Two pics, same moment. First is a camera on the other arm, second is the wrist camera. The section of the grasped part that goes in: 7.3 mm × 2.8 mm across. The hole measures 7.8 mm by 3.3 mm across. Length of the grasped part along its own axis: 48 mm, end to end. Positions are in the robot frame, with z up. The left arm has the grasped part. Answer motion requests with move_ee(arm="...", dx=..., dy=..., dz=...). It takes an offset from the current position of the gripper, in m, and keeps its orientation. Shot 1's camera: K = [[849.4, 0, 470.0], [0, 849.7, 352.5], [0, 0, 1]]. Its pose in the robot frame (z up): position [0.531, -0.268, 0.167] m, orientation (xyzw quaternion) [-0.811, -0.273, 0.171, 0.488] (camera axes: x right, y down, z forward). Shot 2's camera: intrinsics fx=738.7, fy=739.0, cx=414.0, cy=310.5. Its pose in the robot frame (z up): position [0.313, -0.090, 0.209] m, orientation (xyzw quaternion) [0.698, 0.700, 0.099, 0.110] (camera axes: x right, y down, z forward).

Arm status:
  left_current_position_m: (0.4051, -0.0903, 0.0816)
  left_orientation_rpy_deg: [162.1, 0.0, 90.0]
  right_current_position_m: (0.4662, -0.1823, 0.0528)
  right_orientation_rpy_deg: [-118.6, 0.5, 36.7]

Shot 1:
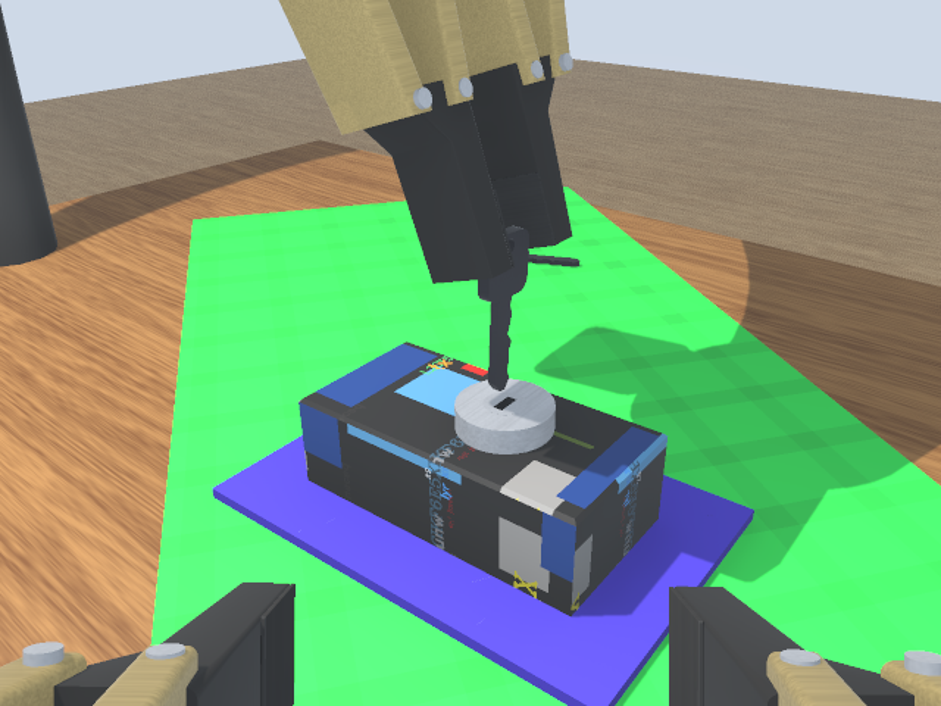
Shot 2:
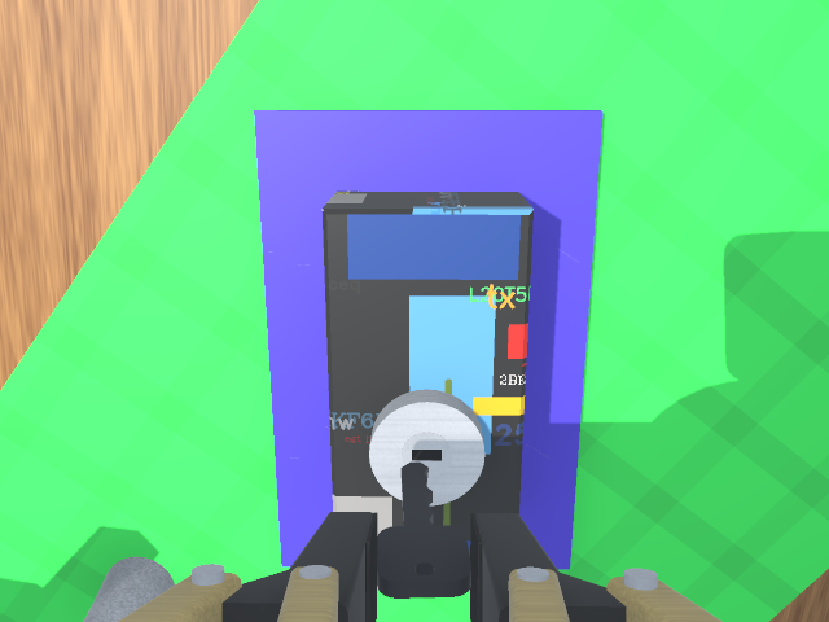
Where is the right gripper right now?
(0.4662, -0.1823, 0.0528)
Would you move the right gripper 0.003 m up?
move_ee(arm="right", dx=0.0000, dy=0.0000, dz=0.0030)
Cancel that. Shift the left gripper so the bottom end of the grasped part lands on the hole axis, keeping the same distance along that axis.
move_ee(arm="left", dx=0.0002, dy=0.0030, dz=0.0000)
